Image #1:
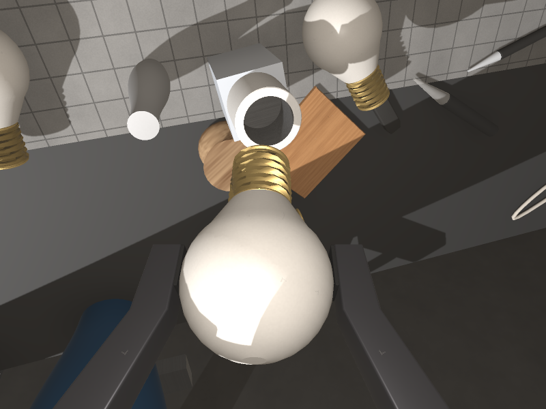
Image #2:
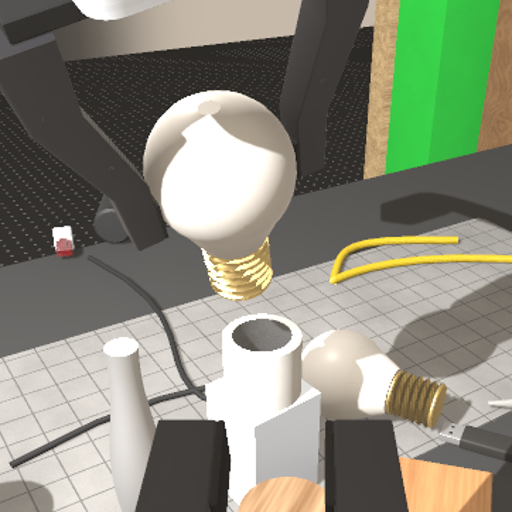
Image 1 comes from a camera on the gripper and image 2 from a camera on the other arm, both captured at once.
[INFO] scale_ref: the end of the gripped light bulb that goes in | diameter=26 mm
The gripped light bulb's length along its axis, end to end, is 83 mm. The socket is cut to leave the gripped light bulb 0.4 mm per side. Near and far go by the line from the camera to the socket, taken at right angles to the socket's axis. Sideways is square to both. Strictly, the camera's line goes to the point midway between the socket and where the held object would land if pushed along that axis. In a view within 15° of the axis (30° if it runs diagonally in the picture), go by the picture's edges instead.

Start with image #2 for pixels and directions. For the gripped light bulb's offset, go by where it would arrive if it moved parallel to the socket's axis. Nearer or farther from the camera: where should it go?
farther

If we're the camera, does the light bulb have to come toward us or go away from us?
away from us

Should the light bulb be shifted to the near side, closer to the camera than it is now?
No

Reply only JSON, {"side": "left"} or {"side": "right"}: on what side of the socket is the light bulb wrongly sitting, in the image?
{"side": "left"}

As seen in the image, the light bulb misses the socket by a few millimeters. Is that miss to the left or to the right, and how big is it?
To the left, 8.2 mm

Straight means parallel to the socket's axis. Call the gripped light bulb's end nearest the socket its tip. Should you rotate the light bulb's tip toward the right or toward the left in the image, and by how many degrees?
Toward the left, 6°

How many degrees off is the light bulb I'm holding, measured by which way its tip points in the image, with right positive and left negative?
6°

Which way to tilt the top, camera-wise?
Away from the camera.

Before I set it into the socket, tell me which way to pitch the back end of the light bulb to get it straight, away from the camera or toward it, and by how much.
Away from the camera by 21°

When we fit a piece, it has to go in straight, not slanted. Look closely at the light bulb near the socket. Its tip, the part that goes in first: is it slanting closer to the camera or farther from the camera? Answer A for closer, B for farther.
B
